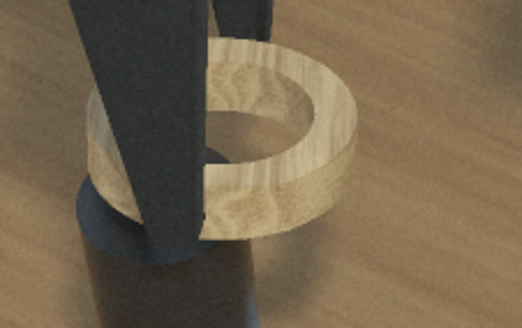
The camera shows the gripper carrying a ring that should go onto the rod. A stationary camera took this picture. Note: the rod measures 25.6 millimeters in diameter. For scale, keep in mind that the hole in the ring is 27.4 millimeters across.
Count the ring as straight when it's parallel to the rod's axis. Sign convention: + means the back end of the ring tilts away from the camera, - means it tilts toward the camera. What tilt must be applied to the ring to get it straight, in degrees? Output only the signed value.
-11
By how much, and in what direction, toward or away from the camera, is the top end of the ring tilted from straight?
11° away from the camera
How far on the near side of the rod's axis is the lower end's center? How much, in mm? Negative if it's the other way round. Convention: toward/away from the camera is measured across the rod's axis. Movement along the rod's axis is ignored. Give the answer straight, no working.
-1.6
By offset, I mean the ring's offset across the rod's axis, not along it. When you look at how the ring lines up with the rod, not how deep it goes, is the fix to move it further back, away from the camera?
No
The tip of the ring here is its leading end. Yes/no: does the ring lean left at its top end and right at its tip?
no
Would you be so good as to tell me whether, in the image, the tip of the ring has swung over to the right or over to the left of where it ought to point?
It has swung 7° over to the left.
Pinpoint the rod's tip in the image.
(160, 200)
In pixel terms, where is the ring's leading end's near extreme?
(237, 240)
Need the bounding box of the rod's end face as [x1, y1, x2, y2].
[76, 139, 244, 264]
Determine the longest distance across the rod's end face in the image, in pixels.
170 px
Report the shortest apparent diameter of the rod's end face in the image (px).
124 px
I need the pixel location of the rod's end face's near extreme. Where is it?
(168, 263)
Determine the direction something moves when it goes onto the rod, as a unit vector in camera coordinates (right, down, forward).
[0.03, 0.65, 0.76]
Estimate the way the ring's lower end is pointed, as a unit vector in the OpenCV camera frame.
[-0.06, 0.79, 0.61]
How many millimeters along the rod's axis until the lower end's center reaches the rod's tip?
4.9 mm
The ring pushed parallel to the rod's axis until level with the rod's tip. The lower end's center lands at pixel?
(224, 183)
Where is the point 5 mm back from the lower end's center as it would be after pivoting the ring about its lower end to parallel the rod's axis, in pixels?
(218, 138)
